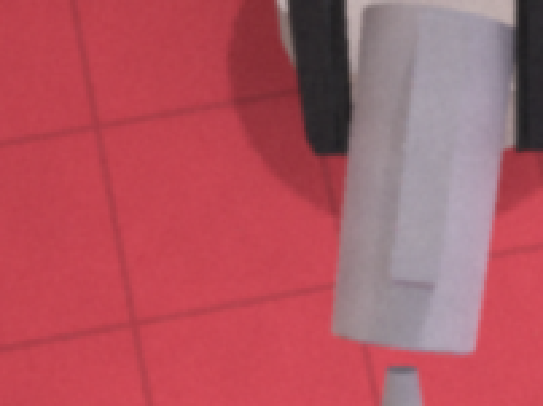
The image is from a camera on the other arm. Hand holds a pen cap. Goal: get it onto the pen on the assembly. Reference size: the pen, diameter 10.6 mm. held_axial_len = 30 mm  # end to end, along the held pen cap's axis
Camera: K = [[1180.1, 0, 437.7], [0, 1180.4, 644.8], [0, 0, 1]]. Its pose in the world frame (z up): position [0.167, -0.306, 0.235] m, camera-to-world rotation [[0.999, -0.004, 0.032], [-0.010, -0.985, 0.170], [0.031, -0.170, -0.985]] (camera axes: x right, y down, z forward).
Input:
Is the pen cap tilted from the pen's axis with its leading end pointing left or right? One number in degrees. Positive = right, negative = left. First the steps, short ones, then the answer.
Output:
Leading end at (402, 343)
20 mm back along its center line: (427, 133)
If it were straight, that would be at (402, 131)
The difference has a component of 25.6 px right
At about 10.41 px/mm, that's 25.6 / 10.41 = 2.5 mm
Its tail end leans asin(2.5 / 20) = 7° that way, so its leading end points left
Answer: -7

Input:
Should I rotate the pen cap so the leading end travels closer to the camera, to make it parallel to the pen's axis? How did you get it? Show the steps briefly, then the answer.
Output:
If it were straight, the pen cap would be seen about 77° from end-on
It's seen about 86° from end-on
Its tail end leans 86 - 77 = 9° farther from the camera, so its leading end points closer to the camera
Answer: no

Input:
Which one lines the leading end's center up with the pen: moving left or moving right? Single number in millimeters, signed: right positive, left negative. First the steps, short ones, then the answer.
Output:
Leading end at (402, 343), pen at (401, 369)
Gap along the axis ≈ 2.2 mm
Pushed straight on, it lands at (402, 364)
Its miss has a component of 1.1 px right
Scale that way ≈ 9.73 px/mm
Offset = 1.1 / 9.73 = 0.1 mm
Answer: -0.1

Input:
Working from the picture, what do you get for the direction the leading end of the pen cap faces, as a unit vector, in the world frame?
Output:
[-0.12, -0.87, -0.48]

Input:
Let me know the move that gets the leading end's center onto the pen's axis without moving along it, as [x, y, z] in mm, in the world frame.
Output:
[-0.1, -1.1, 1.4]

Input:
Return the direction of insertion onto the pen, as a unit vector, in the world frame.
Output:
[0.00, -0.79, -0.61]
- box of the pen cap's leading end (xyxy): [330, 332, 474, 354]
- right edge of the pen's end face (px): (417, 369)
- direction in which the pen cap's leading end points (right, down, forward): [-0.13, 0.94, 0.32]
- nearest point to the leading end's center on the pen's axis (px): (401, 347)
